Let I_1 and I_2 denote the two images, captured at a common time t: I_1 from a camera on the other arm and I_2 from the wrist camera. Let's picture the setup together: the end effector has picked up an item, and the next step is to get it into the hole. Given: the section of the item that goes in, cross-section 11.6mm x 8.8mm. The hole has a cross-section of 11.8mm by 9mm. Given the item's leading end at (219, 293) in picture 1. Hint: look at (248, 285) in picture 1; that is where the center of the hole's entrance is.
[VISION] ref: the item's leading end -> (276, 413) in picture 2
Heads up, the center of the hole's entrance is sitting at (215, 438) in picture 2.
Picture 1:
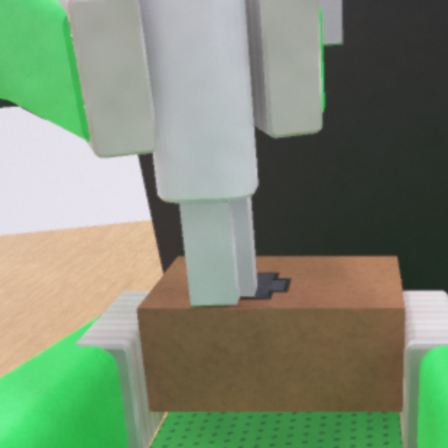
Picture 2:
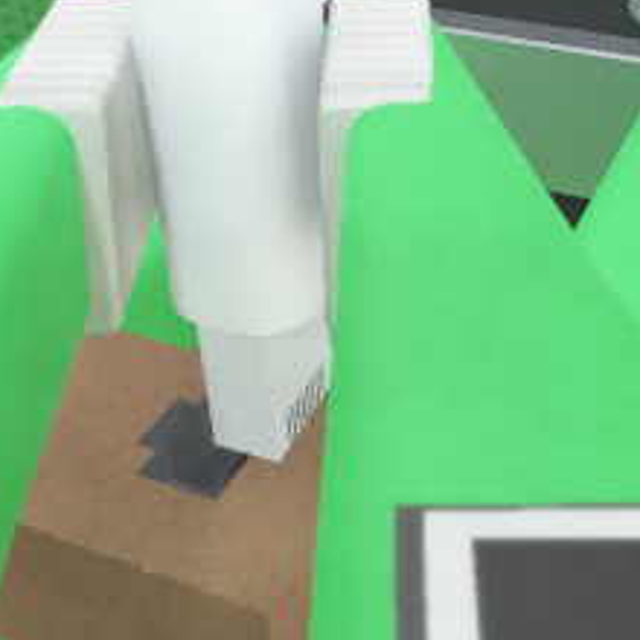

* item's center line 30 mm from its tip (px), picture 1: (199, 81)
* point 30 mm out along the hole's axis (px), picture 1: (235, 82)
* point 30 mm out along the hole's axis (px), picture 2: (173, 158)
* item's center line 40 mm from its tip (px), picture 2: (229, 33)
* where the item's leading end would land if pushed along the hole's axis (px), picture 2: (276, 416)
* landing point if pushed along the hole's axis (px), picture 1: (219, 295)

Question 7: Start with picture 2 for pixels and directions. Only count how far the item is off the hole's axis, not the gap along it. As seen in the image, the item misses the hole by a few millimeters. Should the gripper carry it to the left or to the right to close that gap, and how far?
To the left, 5.8 mm

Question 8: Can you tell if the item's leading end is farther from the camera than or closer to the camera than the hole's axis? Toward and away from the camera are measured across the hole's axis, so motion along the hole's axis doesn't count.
farther

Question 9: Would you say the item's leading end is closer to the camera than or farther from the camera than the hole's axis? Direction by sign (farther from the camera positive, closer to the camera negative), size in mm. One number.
1.7

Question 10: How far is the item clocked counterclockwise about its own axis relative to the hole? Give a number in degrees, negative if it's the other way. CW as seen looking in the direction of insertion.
3

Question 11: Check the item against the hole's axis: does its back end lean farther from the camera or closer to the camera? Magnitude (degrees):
closer, 2 deg

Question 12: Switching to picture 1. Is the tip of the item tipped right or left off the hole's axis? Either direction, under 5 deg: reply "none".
none

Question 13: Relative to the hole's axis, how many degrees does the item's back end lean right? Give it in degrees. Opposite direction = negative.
-1
